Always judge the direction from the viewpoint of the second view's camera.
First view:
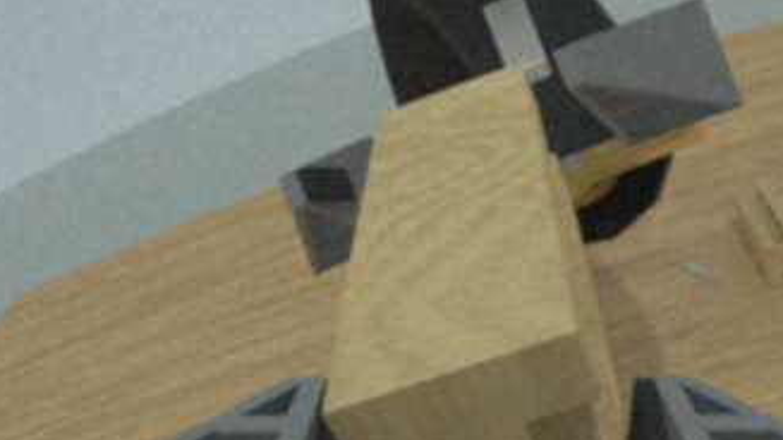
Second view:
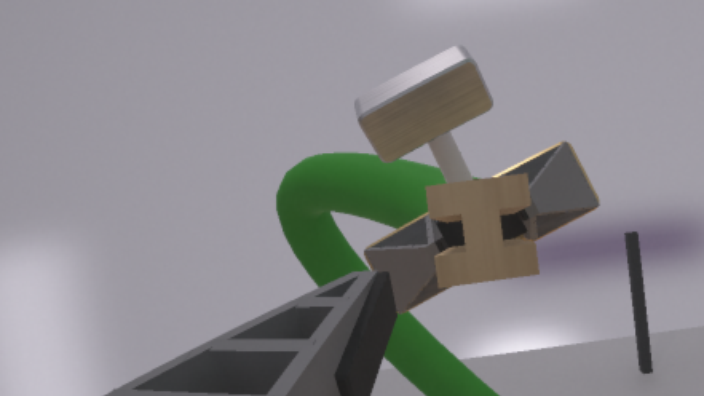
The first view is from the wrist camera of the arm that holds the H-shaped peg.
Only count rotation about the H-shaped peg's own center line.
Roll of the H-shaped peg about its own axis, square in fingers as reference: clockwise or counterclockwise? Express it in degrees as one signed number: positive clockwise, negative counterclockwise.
21
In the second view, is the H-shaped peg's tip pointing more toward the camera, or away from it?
Toward
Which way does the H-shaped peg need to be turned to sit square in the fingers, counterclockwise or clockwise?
Counterclockwise
